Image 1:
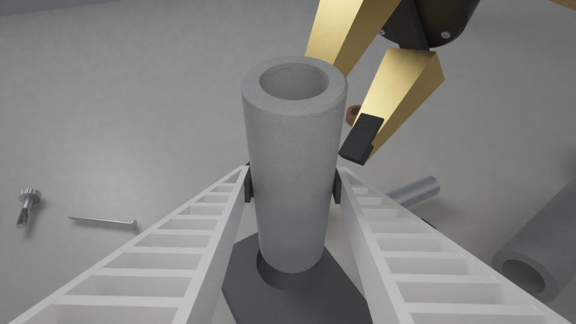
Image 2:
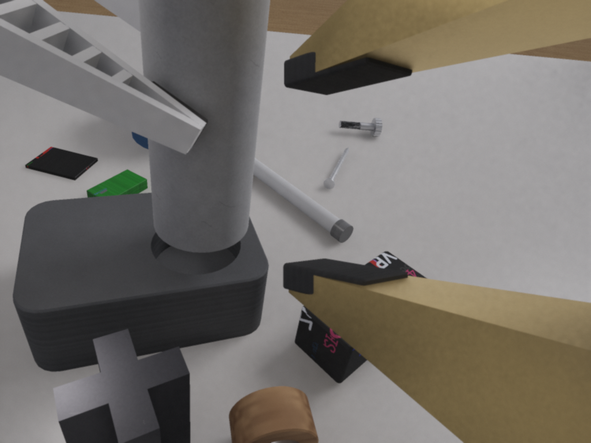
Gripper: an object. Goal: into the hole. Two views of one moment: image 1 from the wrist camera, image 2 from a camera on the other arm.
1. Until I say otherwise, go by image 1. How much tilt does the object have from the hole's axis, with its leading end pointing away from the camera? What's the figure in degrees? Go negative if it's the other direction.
0
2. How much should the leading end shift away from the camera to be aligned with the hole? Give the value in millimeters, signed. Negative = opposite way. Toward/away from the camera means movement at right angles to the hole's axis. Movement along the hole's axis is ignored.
-3.0
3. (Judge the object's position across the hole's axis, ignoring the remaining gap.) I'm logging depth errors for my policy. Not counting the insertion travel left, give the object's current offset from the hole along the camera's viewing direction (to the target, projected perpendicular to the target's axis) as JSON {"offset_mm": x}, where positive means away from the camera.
{"offset_mm": 3.0}
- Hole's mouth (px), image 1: [287, 260]
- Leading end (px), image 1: [291, 242]
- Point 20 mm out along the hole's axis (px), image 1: [287, 242]
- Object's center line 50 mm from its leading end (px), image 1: [292, 184]
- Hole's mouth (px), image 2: [196, 243]
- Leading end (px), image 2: [202, 221]
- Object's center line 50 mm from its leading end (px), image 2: [203, 100]
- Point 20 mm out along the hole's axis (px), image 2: [197, 204]
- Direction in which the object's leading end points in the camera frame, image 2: [-0.14, 0.78, 0.61]
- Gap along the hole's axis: 14.5 mm
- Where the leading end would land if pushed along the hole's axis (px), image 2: [201, 248]
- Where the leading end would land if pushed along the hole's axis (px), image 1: [291, 255]
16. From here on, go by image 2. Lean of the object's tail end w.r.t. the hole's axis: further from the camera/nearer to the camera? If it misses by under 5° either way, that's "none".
none
